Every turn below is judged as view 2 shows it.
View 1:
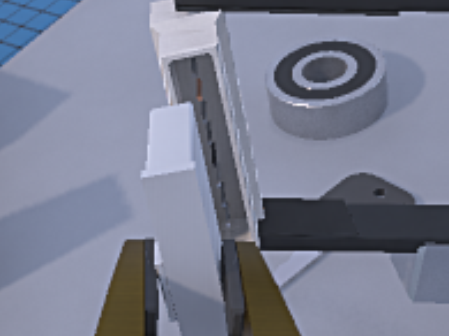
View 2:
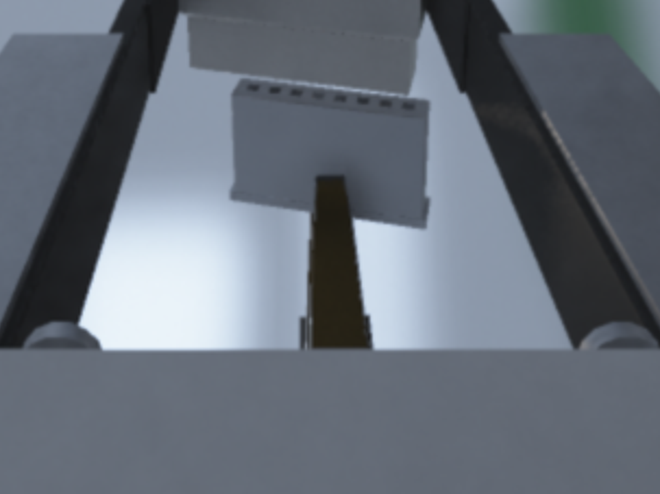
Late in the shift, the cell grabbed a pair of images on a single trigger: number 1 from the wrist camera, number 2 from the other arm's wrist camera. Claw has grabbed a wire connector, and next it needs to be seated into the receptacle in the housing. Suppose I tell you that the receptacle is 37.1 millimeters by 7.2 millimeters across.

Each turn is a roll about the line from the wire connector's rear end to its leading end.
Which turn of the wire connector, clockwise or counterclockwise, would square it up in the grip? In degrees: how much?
counterclockwise, 14°
